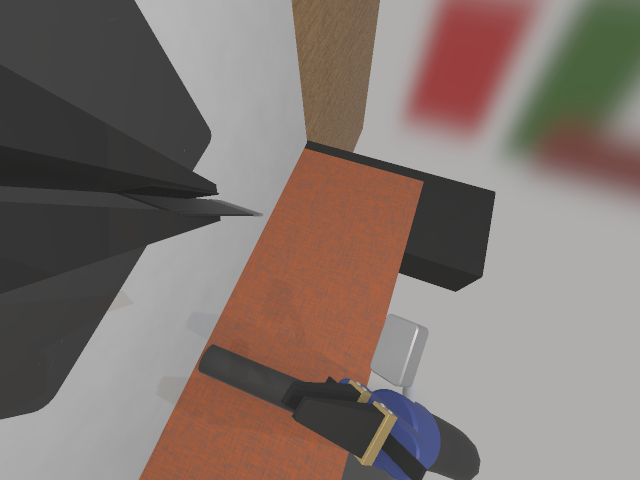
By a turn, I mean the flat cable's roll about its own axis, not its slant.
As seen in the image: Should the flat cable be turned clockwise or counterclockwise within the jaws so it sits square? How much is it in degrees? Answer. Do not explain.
Counterclockwise, 23 degrees
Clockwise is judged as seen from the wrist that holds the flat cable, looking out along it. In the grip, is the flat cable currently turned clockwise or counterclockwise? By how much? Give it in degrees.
Clockwise, 23 degrees
